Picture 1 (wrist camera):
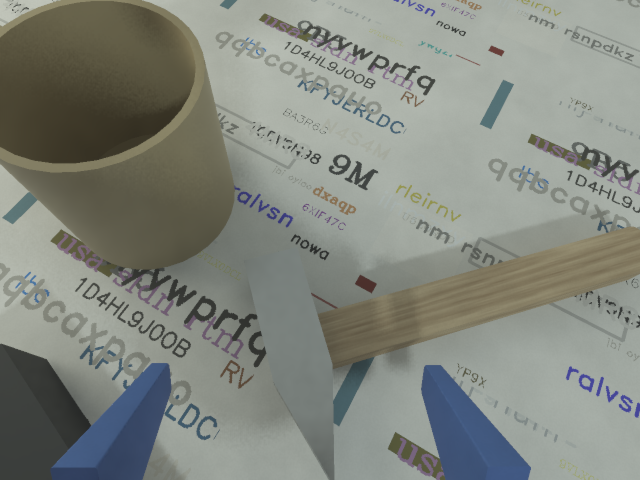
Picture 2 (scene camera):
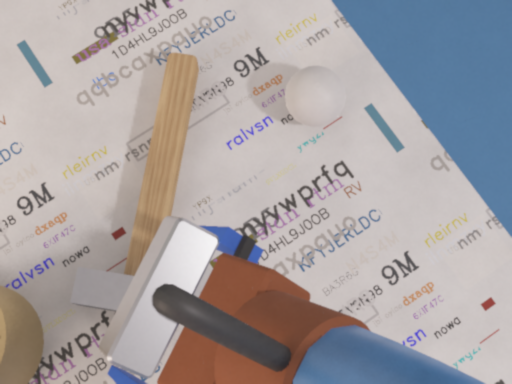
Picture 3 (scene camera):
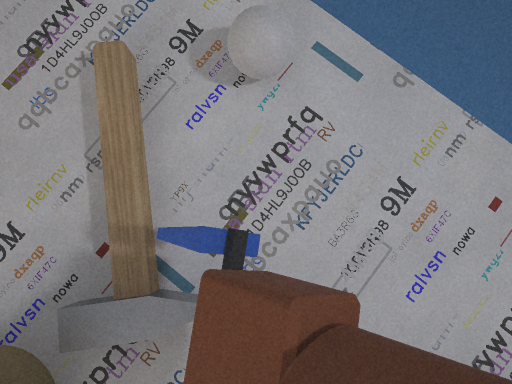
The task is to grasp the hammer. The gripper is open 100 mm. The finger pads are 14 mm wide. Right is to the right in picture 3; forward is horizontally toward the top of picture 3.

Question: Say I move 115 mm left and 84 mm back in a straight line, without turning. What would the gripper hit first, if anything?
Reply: The mug
